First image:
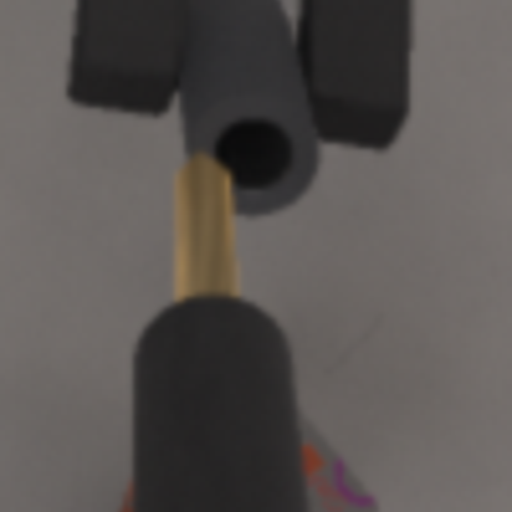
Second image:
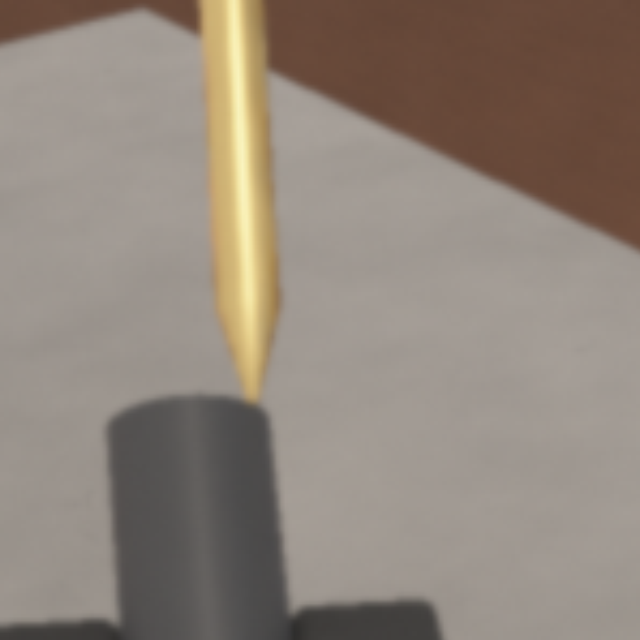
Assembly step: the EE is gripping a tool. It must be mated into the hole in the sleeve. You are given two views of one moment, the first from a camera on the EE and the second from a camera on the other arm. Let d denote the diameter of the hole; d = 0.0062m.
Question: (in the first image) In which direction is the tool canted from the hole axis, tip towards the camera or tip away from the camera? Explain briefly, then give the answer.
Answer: If it were straight, the tool would be seen about 24° from end-on
It's seen about 21° from end-on
Its rear end leans 24 - 21 = 3° towards the camera, so its tip points away from the camera
Answer: Away

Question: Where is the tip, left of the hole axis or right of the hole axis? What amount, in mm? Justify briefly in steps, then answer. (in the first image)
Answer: Tip at (200,154), hole at (253,155)
Gap along the axis ≈ 1.2 mm
Pushed straight in, it lands at (199,148)
Its miss has a component of 51.5 px left
Scale that way ≈ 12.42 px/mm
Offset = 51.5 / 12.42 = 4.1 mm
Answer: Left, 4.1 mm

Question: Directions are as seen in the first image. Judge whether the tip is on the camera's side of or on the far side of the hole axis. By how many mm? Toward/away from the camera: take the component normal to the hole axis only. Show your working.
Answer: The first image: tip at (200,154), hole at (253,155)
The second image: tip at (253,404), hole at (187,426)
Let g be the gap along the axis, d the offset away from the first image's camera, and s the offset to the right in the first image
s ≈ -4.1 mm
In the first image it looks -0.8 mm out along the axis: 0.41 g + 0.91 d + 0.02 s = -0.8
In the second image it looks 1.1 mm out along the axis: 0.93 g - 0.34 d + 0.12 s = 1.1
Solving: g = 1.2 mm, d = -1.3 mm
Answer: Camera's side, 1.3 mm

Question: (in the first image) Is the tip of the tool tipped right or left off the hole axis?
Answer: Right
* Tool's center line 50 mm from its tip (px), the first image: (216,432)
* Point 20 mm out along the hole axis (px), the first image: (272,263)
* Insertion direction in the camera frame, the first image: [0.01, -0.32, 0.95]
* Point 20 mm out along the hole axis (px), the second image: (164,152)
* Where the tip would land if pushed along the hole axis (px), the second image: (254,422)
